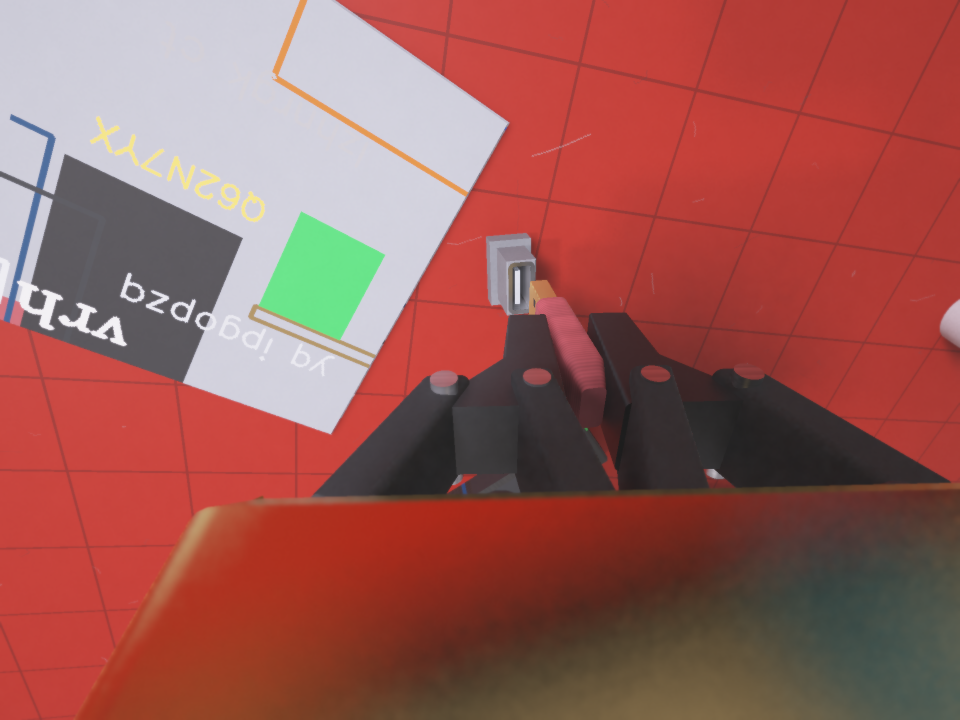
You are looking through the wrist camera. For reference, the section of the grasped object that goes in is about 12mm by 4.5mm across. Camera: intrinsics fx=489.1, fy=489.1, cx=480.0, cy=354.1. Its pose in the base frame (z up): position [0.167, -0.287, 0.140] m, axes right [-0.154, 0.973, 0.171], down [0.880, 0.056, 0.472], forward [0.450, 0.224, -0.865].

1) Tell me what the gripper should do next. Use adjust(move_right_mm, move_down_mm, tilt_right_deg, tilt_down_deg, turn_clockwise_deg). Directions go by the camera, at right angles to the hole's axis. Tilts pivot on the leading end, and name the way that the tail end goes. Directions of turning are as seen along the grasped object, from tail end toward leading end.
adjust(-2.1, -0.4, 2, -5, 0)
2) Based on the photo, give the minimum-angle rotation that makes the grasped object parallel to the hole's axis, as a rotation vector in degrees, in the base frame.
[-1, -5, 0]
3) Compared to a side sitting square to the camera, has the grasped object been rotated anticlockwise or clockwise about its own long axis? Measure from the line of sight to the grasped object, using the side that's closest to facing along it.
Clockwise
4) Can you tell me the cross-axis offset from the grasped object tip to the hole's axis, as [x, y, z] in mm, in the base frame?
[-0.1, -2.1, 0.0]
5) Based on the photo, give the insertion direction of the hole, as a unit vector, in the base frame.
[0.00, 0.00, -1.00]
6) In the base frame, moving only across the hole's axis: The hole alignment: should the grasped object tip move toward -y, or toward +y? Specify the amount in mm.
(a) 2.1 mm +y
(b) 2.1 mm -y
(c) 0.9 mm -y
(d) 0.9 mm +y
b
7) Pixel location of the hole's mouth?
(521, 288)
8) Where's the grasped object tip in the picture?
(537, 301)
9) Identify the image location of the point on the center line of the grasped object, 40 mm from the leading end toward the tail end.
(586, 397)
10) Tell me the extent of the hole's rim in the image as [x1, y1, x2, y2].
[512, 265, 530, 310]
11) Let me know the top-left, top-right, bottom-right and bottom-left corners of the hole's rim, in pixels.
(512, 267), (530, 265), (530, 308), (512, 310)
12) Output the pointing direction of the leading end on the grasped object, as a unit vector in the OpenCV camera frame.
[-0.13, -0.54, 0.83]
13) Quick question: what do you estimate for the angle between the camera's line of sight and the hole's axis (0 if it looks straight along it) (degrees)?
25°
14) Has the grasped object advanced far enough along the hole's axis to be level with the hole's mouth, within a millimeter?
No
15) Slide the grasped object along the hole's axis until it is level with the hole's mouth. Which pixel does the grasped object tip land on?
(528, 289)
